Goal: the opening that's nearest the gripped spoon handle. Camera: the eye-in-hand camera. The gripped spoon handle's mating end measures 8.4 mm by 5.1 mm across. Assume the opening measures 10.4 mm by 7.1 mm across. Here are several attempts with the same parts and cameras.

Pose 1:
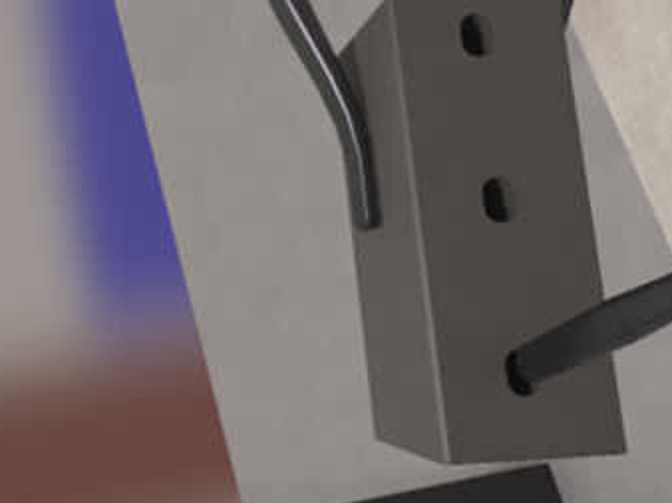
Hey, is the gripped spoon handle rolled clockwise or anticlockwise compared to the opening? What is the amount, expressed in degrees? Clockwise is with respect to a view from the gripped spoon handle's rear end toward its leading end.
Anticlockwise, 2.2°
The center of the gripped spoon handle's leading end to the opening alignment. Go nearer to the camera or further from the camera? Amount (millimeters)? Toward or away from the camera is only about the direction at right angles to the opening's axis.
Nearer, 0.1 mm
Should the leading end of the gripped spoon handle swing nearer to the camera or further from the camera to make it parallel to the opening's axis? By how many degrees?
Nearer, 4.9°
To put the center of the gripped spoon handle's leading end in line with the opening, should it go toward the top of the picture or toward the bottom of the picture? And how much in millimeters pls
Down, 1.4 mm

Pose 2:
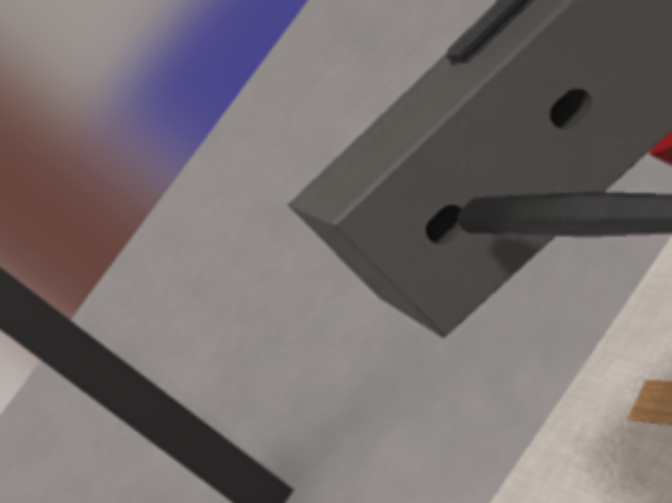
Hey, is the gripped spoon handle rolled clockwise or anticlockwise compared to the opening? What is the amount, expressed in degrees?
Anticlockwise, 14.6°
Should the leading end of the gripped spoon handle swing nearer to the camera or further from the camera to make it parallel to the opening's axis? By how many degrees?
Further, 2.3°
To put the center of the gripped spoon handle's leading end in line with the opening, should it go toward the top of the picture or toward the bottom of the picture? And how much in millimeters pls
Down, 3.3 mm

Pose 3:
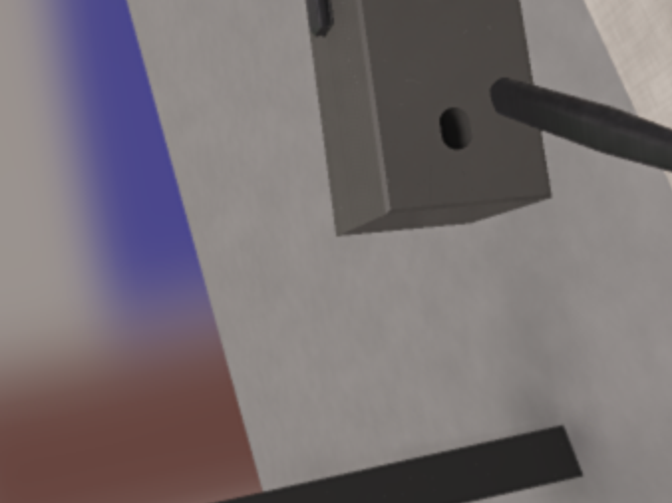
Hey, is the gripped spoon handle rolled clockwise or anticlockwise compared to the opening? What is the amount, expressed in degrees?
Anticlockwise, 9.9°
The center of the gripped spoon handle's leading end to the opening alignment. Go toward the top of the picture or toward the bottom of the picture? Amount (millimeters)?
Down, 3.3 mm
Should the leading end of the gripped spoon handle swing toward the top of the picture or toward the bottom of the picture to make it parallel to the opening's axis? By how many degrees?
Down, 21.9°
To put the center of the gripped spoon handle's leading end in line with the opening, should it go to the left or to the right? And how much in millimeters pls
Left, 2.4 mm

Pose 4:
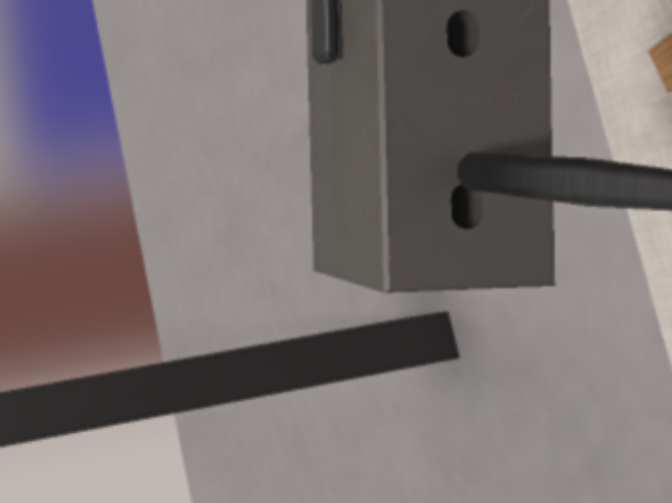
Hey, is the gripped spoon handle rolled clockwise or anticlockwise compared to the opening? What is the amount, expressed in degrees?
Clockwise, 1.7°
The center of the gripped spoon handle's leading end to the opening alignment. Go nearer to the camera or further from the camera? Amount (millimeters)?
Further, 0.9 mm
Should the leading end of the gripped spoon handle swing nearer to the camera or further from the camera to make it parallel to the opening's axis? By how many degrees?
Further, 0.1°
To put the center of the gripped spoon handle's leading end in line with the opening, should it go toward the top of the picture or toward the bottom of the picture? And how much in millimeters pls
Down, 7.9 mm

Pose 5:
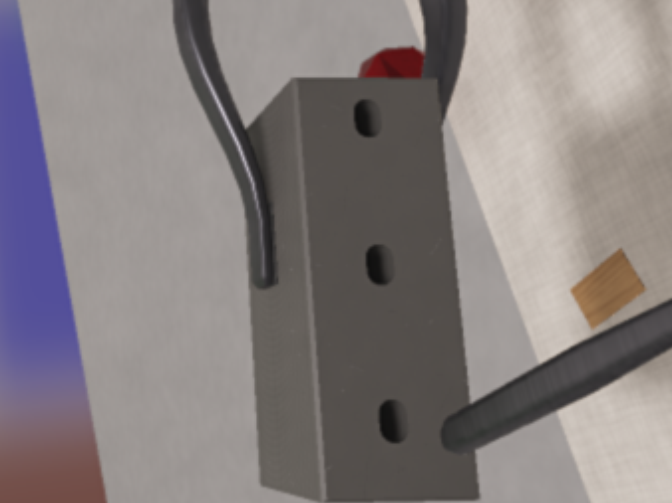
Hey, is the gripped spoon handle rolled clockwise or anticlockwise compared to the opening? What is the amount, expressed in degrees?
0.0°
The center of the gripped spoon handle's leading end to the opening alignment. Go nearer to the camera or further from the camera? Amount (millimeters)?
0.0 mm
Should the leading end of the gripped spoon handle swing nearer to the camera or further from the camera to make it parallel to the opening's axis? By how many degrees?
Further, 3.0°
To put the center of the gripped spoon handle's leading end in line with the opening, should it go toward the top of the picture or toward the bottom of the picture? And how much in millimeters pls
Up, 3.6 mm

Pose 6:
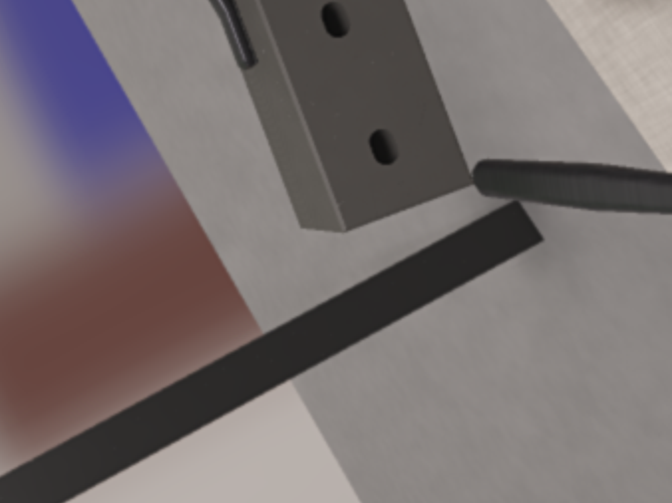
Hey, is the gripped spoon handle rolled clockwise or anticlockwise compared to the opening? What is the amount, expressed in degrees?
Clockwise, 8.4°
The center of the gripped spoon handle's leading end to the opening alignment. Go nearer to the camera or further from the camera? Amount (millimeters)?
Nearer, 2.5 mm
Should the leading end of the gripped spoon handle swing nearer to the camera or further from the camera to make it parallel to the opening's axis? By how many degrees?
Further, 0.2°
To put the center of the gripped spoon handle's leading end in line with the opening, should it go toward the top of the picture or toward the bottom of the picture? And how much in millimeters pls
Up, 10.4 mm

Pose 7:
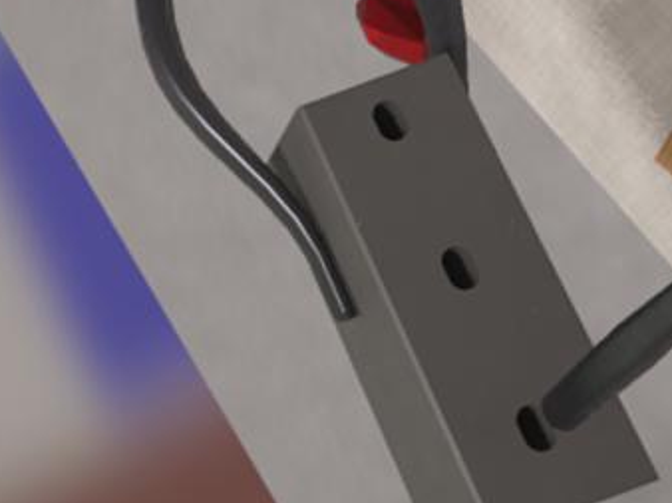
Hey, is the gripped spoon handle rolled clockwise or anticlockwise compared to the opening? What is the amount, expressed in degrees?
Anticlockwise, 1.6°
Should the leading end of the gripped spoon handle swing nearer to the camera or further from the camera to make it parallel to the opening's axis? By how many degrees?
Nearer, 5.9°
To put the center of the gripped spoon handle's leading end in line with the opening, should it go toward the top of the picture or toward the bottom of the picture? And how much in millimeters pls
Down, 2.3 mm

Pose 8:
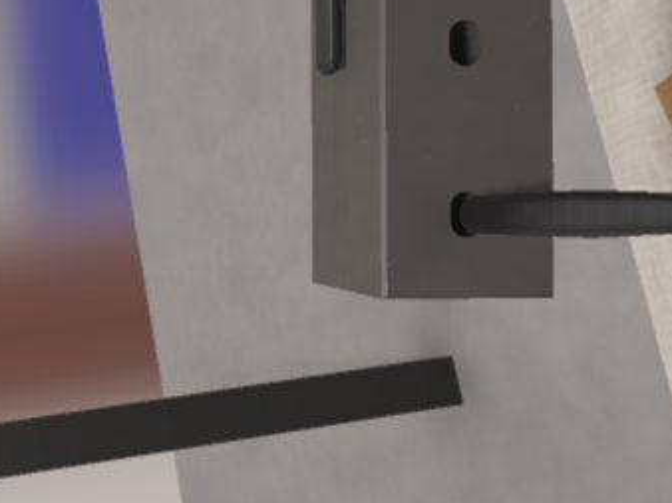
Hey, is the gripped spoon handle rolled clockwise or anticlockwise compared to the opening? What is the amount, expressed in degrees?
0.0°
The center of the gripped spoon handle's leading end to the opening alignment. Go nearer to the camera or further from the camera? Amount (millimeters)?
0.0 mm
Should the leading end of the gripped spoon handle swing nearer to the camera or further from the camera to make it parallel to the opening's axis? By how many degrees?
0.0°
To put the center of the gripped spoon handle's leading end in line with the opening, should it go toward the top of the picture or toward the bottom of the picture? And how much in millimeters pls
0.0 mm
